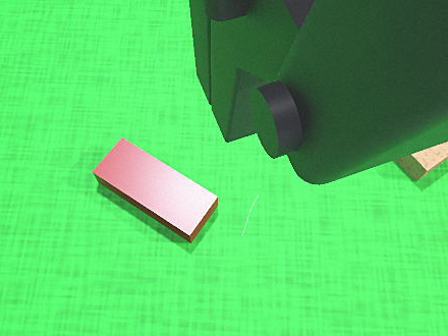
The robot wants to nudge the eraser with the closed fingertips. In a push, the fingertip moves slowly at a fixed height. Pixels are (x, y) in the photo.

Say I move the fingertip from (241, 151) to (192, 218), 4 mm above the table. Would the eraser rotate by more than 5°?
Yes
